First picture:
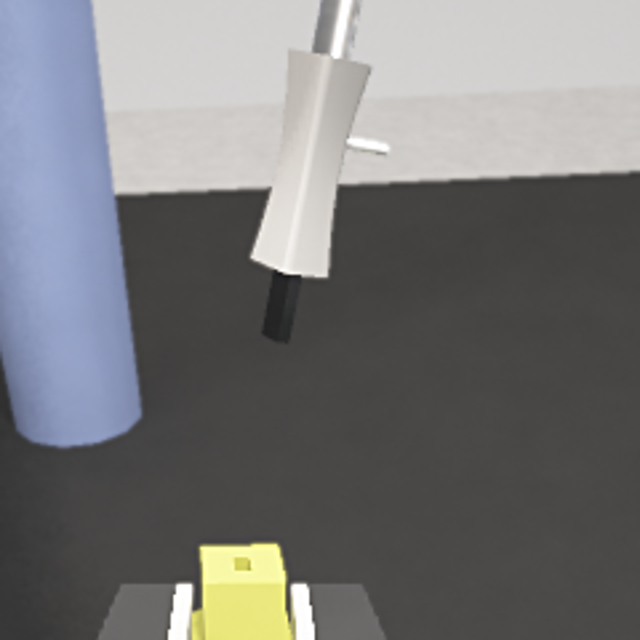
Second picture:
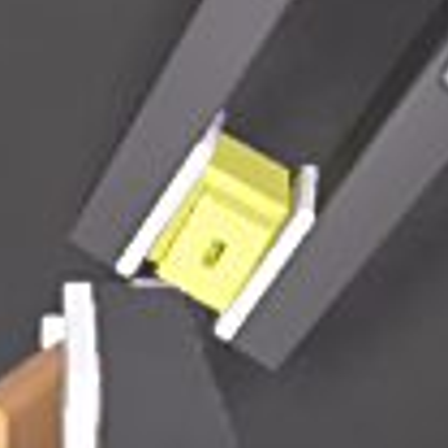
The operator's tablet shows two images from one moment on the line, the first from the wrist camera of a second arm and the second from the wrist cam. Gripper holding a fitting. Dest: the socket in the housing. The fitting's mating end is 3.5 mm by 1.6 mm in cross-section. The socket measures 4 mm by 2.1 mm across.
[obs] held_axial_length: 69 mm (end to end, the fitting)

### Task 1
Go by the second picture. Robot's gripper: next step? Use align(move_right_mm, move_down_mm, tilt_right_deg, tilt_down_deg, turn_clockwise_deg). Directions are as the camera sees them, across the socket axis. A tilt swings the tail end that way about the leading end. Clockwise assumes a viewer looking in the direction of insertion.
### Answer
align(3.7, 0.9, 9, 5, 27)
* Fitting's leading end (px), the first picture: [274, 338]
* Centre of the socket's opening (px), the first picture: [242, 563]
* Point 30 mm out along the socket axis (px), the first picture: [243, 313]
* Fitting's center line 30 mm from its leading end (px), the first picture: [333, 40]
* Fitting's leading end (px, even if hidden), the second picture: [170, 305]
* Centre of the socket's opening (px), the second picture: [213, 253]
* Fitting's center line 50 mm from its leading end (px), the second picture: [46, 406]
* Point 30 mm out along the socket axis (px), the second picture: [201, 322]
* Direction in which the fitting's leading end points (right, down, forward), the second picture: [0.32, -0.24, 0.92]
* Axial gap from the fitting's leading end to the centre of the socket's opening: 27 mm
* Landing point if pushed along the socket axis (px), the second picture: [184, 245]
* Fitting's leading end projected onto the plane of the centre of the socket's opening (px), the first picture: [271, 560]
